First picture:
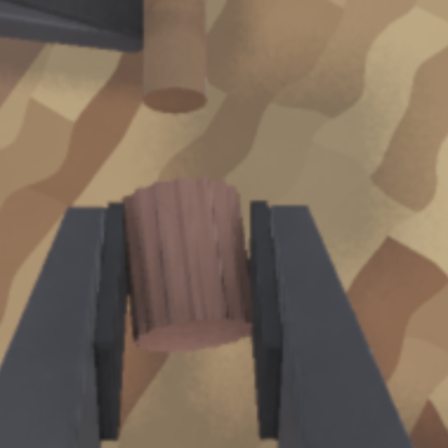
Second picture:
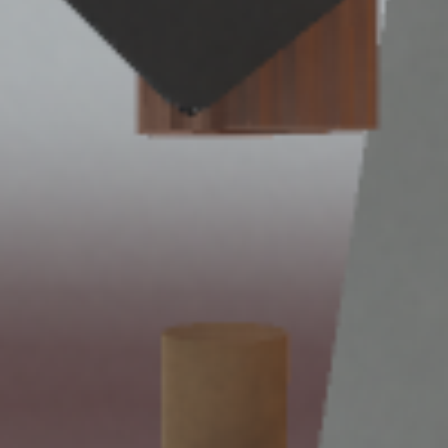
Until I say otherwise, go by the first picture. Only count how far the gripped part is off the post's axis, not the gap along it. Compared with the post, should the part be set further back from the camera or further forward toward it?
Further forward

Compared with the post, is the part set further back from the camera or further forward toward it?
Further back

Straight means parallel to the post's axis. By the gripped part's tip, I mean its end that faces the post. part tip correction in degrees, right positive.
6.5
